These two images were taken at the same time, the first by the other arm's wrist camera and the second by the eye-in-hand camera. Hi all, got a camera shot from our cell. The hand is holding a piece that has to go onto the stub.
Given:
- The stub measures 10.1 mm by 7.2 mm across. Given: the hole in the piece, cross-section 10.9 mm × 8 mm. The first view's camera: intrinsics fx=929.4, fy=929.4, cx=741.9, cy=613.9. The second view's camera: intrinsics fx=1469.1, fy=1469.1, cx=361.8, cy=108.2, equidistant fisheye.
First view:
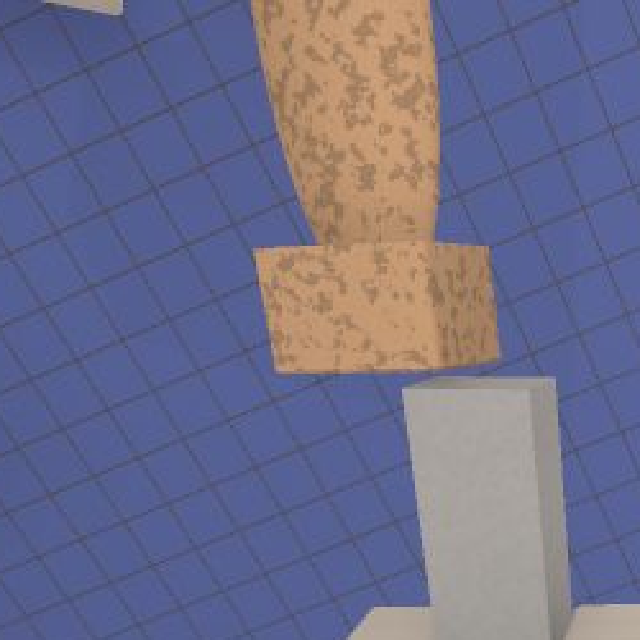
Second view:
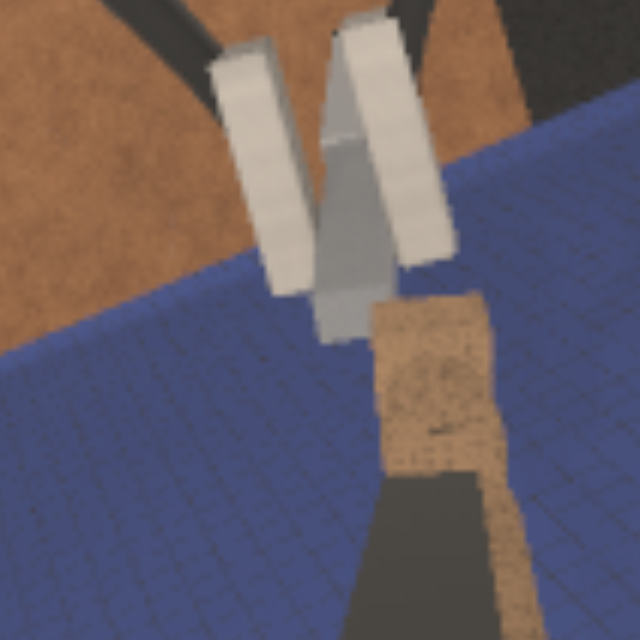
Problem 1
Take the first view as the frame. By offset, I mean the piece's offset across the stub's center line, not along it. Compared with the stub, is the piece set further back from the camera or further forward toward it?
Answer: Further back
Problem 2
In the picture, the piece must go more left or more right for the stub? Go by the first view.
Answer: More right
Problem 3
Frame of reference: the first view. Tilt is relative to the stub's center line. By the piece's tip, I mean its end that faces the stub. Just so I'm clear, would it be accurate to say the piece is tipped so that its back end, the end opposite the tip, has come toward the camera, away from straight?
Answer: No
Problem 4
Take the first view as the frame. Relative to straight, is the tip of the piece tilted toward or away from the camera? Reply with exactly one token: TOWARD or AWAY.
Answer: TOWARD
